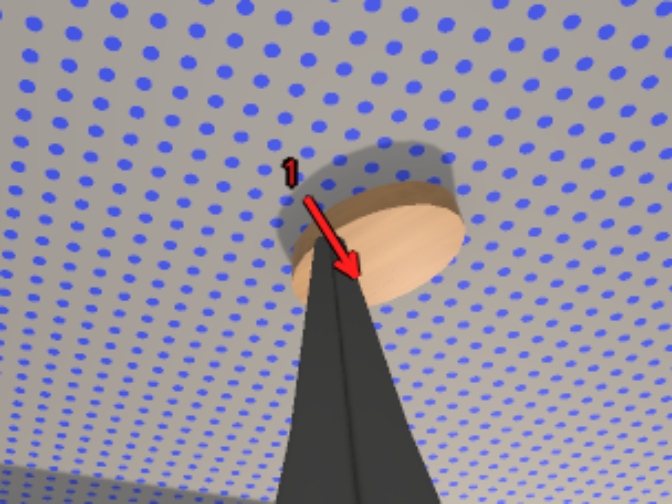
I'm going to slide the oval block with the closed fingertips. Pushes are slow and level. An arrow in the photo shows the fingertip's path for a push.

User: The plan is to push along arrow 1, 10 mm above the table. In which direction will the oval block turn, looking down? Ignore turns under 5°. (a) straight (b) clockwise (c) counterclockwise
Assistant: c
